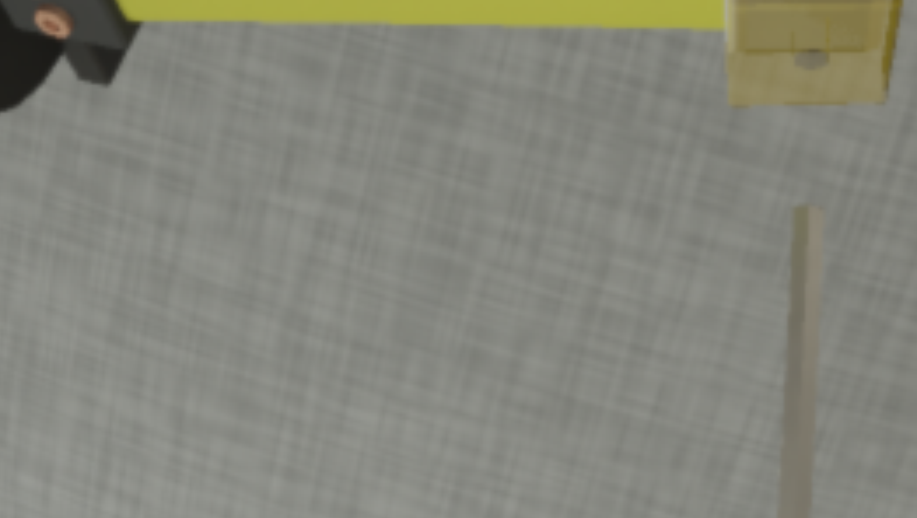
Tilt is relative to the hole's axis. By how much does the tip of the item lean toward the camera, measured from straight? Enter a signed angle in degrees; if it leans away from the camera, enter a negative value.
6.5°
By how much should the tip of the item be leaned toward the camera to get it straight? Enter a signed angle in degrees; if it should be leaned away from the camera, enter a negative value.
-6.5°
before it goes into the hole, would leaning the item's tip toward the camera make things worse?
yes
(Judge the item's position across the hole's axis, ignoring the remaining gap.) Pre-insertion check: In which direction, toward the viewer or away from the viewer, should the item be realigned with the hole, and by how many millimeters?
Toward the viewer, 11.9 mm
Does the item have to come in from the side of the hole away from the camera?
Yes
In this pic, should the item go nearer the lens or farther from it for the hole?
Nearer
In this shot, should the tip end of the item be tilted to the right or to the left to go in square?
It should be tilted to the left.
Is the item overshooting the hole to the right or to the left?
left
